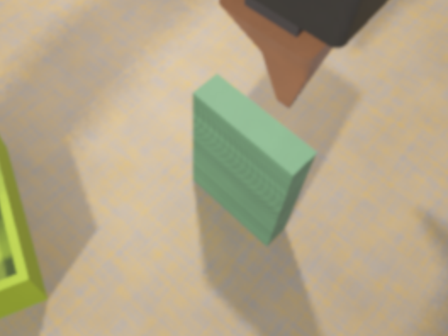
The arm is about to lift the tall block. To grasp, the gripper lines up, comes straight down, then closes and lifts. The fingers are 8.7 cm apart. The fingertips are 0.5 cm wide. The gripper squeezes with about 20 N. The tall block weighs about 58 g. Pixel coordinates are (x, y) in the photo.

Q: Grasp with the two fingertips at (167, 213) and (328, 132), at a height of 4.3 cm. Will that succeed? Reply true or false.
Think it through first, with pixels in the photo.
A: Way in: clear.
The fingers overlap it by 3.8 cm from their tips.
Width at the pads: 1.8 cm
Once gripped, the pads press on it head-on.
Weight: about 58 g
Center of mass: (244, 168), 0.4 cm horizontally from the middle of where it's gripped
The pads can hold that.
Answer: true
